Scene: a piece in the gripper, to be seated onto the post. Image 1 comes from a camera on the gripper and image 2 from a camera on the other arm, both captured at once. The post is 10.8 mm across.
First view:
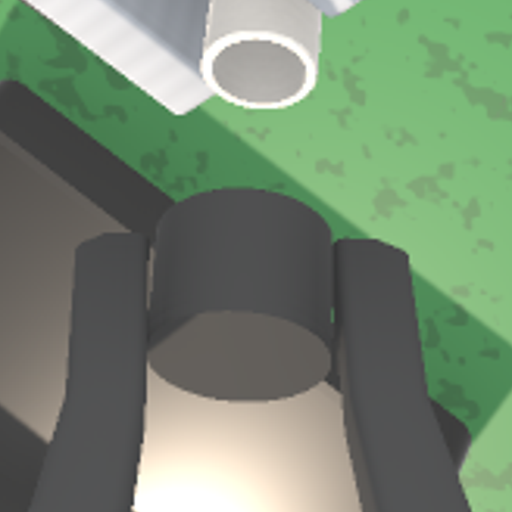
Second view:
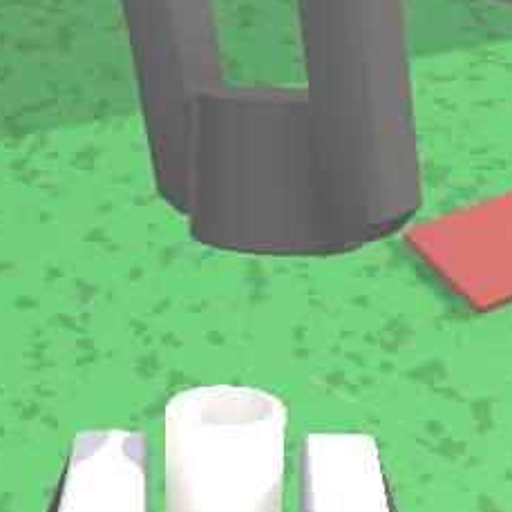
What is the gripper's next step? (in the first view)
Tilt the piece's tail end 2 degrees left and 4 degrees closer to the camera, pivoting on its leading end. Move the piece 5.8 mm closer to the camera. Then guide it straight on.
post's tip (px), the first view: (259, 72)
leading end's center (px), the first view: (244, 235)
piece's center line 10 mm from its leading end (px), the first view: (239, 334)
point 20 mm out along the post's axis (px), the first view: (240, 245)
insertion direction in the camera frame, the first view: [0.12, -0.71, 0.69]
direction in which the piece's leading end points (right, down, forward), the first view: [0.08, -0.77, 0.64]
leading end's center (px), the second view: (277, 238)
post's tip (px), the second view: (225, 407)
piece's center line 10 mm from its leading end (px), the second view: (284, 122)
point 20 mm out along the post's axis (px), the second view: (229, 186)
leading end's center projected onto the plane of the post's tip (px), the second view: (272, 391)
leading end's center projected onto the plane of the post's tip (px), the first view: (257, 113)
